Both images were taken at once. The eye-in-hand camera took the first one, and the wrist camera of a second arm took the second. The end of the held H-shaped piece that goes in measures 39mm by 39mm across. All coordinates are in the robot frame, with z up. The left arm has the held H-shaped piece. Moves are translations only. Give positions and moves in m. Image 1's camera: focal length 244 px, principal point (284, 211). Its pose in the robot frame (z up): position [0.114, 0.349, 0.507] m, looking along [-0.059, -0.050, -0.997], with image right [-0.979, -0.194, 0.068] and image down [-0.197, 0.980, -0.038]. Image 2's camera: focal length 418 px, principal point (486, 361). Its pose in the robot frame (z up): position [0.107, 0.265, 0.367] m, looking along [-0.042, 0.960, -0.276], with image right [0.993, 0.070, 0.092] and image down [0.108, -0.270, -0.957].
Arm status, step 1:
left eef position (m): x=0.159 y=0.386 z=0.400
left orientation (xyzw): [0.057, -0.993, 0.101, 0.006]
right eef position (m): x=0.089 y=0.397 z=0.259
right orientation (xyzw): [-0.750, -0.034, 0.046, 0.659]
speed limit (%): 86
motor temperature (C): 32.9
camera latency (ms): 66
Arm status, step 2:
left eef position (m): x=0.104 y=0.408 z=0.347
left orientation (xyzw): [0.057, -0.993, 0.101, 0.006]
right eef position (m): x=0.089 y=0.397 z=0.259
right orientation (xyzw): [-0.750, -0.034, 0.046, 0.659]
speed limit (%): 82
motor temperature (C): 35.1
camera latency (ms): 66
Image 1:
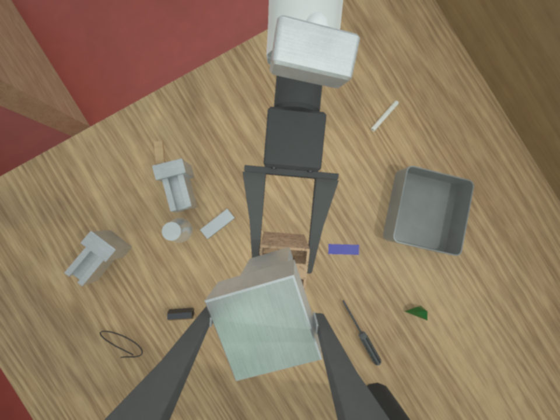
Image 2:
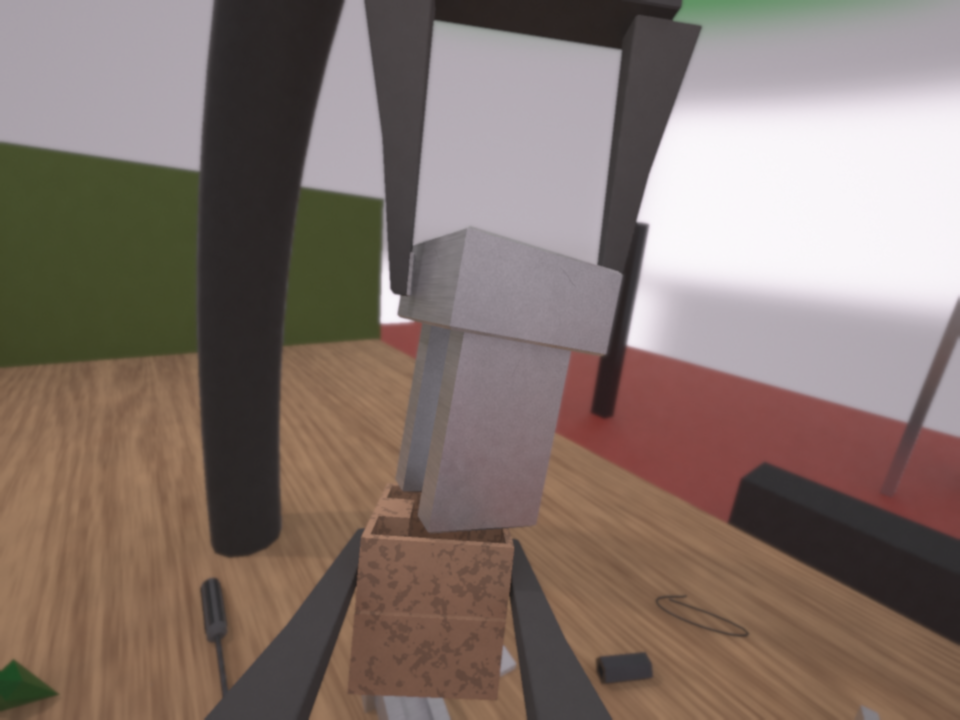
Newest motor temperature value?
35.1 C

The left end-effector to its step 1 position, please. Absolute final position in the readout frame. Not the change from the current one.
x=0.159 y=0.386 z=0.400

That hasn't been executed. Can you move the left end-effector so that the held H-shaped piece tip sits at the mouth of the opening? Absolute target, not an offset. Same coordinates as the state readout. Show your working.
Now at x=0.104 y=0.408 z=0.347
Move by x=-0.007 y=-0.002 z=-0.002
x: 0.104 - 0.007 = 0.097
y: 0.408 - 0.002 = 0.406
z: 0.347 - 0.002 = 0.345
So: x=0.097 y=0.406 z=0.345
